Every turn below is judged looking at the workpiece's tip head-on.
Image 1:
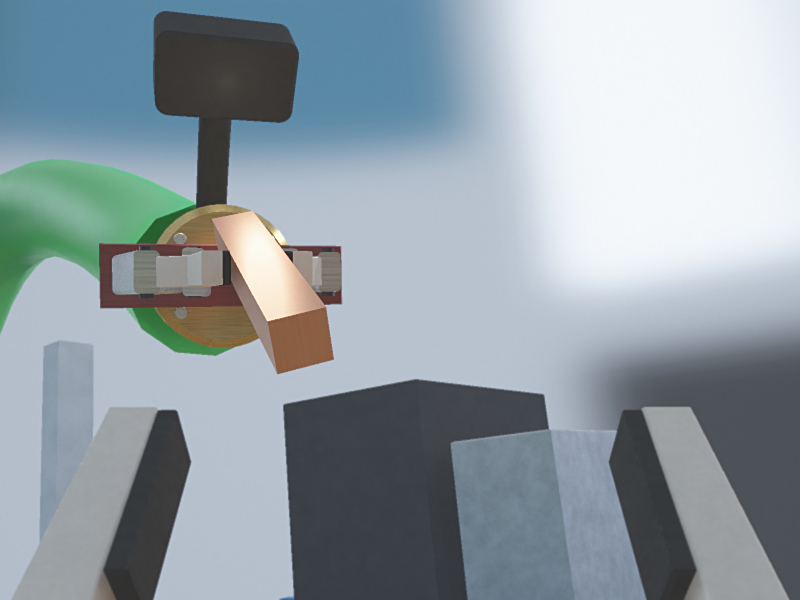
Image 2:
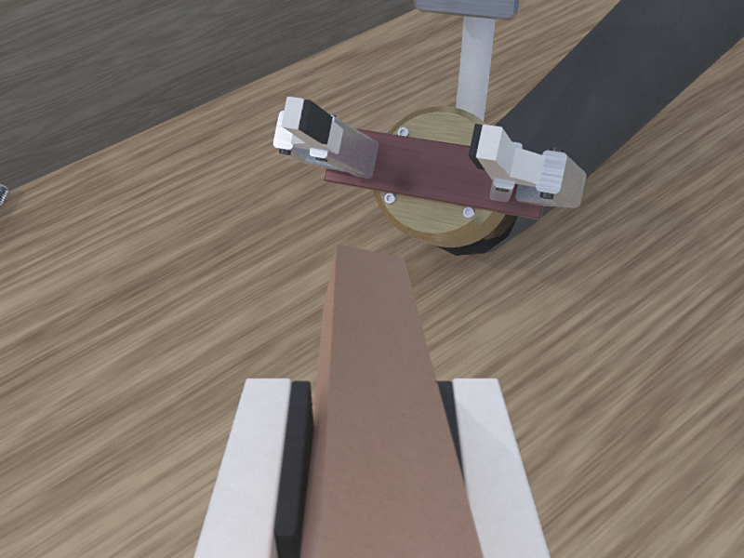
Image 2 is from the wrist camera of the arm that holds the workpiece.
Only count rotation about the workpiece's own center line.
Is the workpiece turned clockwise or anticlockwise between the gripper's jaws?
anticlockwise

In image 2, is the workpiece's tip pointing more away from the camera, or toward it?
away
